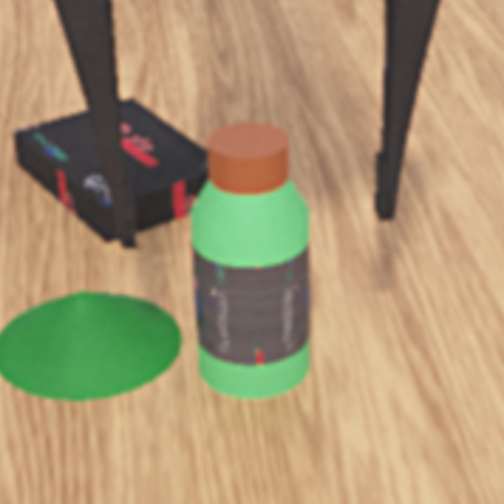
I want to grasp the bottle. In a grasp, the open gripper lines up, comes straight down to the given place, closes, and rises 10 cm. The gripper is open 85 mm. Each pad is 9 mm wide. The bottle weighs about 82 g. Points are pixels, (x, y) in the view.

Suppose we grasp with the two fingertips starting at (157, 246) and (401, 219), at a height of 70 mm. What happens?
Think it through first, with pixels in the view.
Way in: clear.
The fingers overlap it by 3 mm from their tips.
They only catch its edge, so the first finger pushes it aside.
Answer: A finger catches its edge, and pushes it aside.
